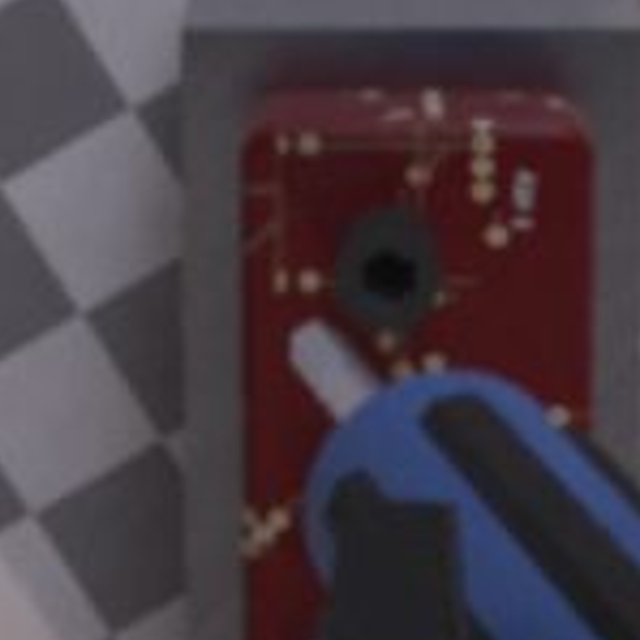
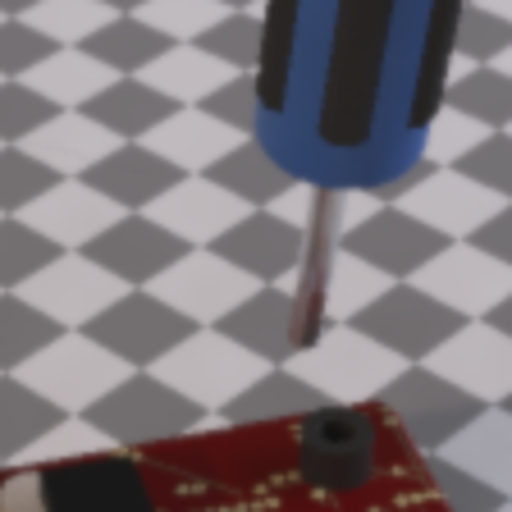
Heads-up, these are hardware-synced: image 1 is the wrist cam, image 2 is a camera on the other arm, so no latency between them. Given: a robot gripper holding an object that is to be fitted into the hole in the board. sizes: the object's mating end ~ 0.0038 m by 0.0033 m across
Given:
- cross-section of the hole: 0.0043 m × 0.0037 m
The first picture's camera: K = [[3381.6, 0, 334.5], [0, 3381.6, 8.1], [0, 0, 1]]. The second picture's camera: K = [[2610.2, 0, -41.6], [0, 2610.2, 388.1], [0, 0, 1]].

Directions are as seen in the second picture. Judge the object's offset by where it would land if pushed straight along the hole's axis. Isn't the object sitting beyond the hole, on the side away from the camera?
Yes
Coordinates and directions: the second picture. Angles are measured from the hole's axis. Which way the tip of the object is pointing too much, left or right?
It points too much to the left.
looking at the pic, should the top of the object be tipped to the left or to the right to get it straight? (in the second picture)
left
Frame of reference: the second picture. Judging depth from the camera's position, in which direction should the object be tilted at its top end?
Away from the camera's position
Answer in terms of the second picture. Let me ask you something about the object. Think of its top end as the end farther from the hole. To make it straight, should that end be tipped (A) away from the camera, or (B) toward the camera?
A
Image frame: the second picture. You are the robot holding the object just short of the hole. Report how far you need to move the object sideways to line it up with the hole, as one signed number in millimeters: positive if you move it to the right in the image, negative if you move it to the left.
+4 mm
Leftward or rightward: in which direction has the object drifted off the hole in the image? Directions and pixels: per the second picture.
Leftward
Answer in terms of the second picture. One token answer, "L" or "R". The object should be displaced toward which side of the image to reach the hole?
R
